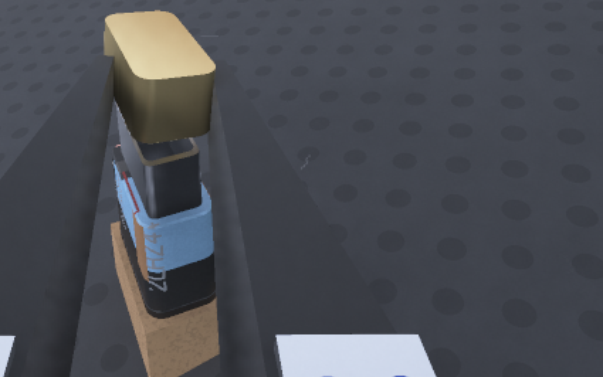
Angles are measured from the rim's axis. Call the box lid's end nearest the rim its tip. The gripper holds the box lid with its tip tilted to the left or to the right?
The tip is tilted to the left.

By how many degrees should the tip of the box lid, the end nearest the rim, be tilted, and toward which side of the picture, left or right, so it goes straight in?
7° to the right

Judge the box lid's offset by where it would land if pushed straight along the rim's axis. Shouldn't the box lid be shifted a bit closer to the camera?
No

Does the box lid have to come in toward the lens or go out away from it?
out

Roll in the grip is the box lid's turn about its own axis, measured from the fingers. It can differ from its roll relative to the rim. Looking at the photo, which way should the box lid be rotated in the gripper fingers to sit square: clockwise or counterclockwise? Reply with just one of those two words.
clockwise

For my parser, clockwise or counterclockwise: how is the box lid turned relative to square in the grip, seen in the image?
counterclockwise

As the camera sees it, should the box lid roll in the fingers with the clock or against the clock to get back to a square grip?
with the clock
